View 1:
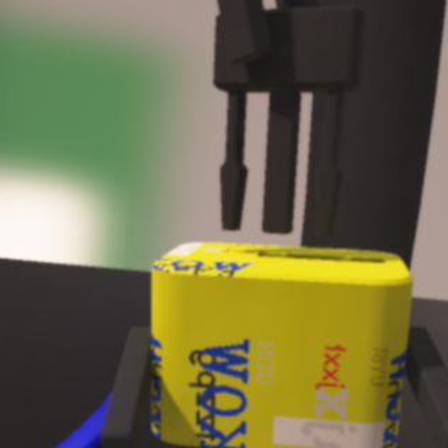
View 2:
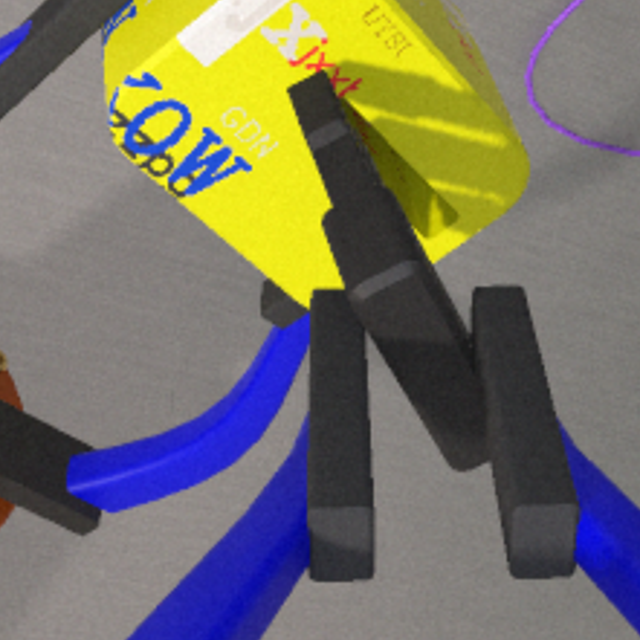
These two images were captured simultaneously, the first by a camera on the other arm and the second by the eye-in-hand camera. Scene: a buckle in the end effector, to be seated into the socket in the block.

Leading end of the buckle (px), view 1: x=277, y=233
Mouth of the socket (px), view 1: x=320, y=257
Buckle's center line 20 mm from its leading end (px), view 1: x=283, y=135
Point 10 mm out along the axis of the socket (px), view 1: x=323, y=210
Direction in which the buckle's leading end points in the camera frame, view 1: [-0.05, 0.98, 0.20]
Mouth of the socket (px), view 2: x=386, y=171
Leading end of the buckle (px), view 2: x=345, y=151
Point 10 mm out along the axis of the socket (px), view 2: x=401, y=217
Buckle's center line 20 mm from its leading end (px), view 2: x=384, y=244
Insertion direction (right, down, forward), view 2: [-0.17, -0.65, 0.74]
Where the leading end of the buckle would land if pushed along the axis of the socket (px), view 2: x=338, y=129
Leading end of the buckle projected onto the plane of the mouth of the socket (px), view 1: x=276, y=255
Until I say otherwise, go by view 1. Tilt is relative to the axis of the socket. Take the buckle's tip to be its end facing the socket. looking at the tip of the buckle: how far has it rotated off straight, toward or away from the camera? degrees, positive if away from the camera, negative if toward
-3.9°
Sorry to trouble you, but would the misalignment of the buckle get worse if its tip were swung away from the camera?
No
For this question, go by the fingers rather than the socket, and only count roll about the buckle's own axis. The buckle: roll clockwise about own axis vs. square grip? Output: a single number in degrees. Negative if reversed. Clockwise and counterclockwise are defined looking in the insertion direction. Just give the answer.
-24.2
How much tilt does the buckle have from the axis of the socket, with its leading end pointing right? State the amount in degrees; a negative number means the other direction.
-0.6
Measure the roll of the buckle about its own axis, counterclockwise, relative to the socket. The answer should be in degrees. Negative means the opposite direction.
-14.0
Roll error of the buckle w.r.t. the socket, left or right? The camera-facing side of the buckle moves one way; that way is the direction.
Left
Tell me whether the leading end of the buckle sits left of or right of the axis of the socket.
Left
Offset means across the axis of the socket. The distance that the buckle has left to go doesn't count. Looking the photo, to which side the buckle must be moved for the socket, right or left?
Right
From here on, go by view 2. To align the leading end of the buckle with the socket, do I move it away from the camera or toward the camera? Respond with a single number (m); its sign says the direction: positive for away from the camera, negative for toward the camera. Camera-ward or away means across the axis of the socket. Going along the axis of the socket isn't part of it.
0.0084
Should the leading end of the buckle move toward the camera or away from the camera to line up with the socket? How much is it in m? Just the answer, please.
0.0084 m away
